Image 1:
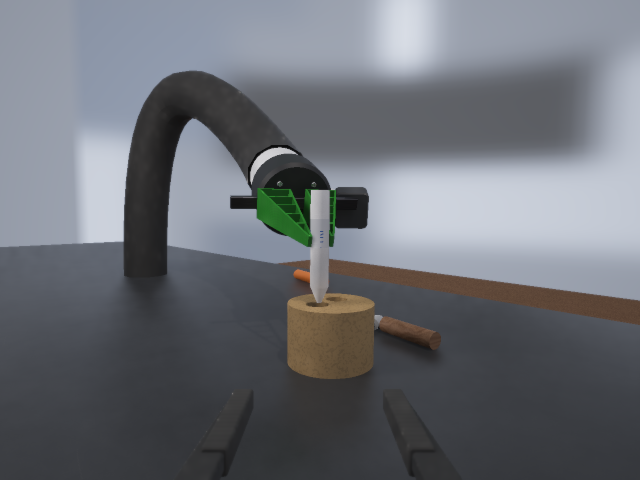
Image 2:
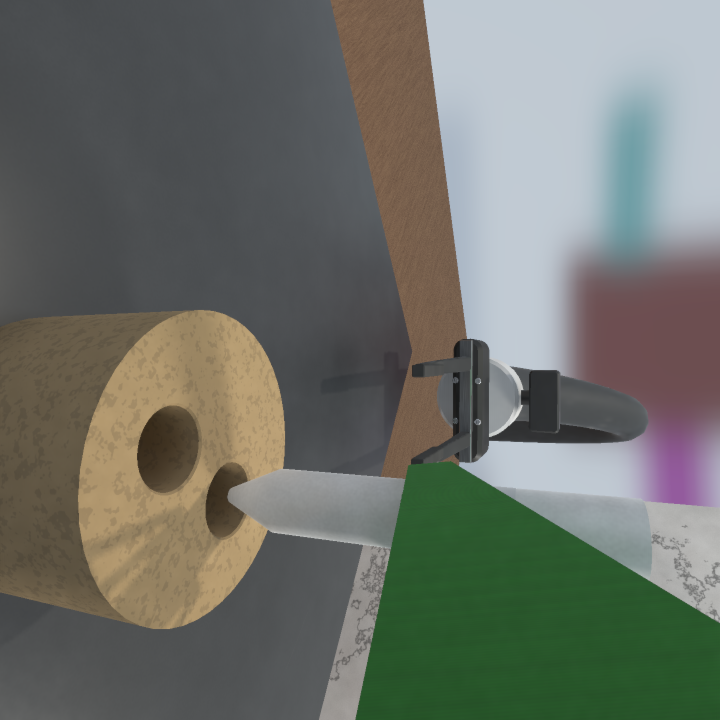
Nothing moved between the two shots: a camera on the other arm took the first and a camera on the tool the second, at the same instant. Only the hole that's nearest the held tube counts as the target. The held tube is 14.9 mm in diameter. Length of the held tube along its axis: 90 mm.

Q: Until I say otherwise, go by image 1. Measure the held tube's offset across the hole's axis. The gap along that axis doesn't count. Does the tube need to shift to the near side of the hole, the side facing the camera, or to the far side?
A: near
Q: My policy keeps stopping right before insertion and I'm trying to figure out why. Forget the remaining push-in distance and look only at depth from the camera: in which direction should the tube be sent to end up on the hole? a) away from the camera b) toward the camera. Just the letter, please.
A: b
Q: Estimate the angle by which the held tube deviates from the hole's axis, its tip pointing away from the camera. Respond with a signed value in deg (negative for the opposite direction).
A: 0
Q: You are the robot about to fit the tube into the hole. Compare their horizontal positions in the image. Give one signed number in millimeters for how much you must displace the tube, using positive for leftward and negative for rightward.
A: +1 mm
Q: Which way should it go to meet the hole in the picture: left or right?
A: Left
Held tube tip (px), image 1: (319, 302)
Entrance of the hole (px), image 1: (317, 304)
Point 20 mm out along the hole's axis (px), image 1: (317, 279)
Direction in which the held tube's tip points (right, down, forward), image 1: [-0.01, 1.00, 0.09]
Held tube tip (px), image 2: (232, 495)
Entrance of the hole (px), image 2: (230, 499)
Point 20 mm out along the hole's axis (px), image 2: (301, 507)
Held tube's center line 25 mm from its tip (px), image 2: (323, 505)
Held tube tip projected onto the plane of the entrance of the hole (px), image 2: (227, 494)
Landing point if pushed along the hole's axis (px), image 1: (319, 303)
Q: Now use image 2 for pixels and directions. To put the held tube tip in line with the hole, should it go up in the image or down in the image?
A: Down
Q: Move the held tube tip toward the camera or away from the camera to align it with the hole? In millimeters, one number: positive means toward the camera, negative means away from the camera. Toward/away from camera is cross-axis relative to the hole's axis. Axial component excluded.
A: -1
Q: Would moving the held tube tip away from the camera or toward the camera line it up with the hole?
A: Away
